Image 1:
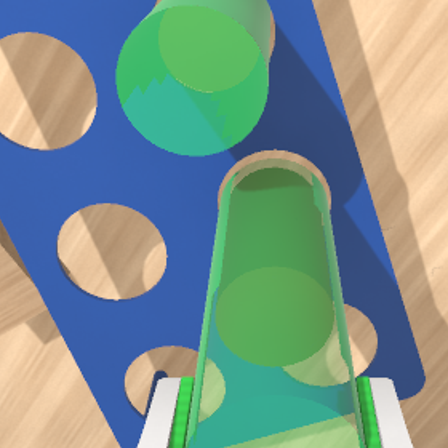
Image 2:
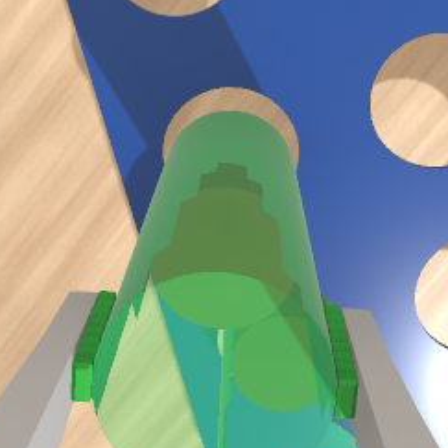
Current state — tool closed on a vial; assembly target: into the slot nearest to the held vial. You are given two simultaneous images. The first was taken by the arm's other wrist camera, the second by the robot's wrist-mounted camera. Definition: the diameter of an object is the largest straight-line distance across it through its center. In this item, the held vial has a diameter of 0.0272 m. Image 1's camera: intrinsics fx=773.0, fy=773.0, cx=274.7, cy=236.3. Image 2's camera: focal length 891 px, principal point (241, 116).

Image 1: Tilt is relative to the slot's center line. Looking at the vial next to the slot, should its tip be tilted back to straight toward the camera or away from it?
Its tip should be tilted back away from the camera.
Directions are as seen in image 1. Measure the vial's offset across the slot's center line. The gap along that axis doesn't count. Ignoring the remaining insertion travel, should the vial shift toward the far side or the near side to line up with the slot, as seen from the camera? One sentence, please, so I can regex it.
It should shift toward the far side.
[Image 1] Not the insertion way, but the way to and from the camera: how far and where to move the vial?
2.0 mm farther from the camera
